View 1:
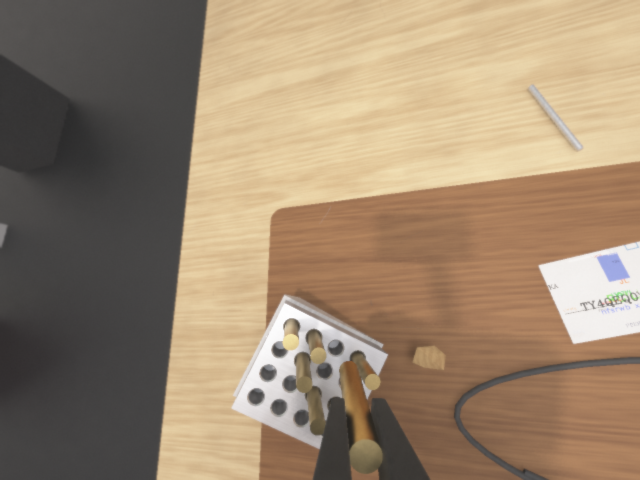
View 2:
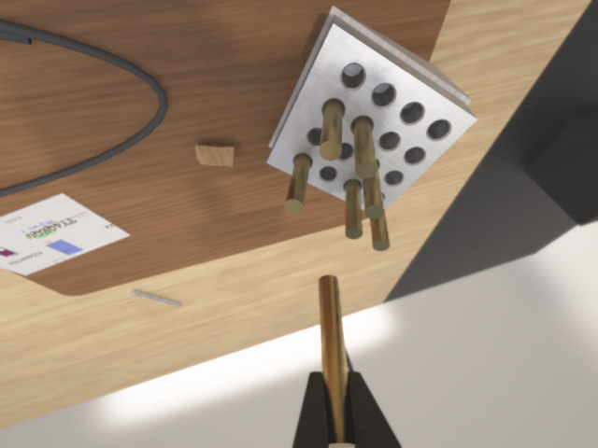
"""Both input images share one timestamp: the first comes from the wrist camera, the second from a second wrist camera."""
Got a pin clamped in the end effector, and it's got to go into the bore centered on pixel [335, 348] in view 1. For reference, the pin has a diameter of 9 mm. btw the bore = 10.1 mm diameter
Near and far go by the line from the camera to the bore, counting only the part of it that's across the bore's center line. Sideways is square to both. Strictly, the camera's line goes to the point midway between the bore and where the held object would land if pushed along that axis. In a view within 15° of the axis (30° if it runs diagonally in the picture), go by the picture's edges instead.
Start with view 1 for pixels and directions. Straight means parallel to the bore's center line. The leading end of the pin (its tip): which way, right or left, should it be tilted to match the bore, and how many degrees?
Left, 6°
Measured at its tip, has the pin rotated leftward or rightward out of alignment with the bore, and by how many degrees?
Rightward, 6°
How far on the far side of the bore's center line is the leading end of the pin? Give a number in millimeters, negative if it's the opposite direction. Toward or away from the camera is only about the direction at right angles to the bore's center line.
-10.2
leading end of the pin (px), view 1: [348, 370]
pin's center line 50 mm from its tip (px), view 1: [361, 437]
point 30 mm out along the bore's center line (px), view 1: [342, 363]
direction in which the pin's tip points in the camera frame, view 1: [0.00, 0.04, 1.00]
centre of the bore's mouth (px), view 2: [328, 174]
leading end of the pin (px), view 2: [328, 280]
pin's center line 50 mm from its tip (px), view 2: [337, 412]
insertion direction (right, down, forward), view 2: [0.10, -0.71, 0.70]
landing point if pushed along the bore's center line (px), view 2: [333, 188]
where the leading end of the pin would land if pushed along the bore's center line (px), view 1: [330, 334]
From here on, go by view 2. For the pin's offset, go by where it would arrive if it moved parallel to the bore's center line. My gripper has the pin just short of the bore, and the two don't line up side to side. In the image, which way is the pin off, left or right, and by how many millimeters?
Right, 3.4 mm
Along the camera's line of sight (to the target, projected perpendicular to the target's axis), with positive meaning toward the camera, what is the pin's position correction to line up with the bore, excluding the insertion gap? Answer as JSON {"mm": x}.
{"mm": 9.7}
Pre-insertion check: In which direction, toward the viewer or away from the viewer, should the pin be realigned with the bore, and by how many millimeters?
Toward the viewer, 9.7 mm
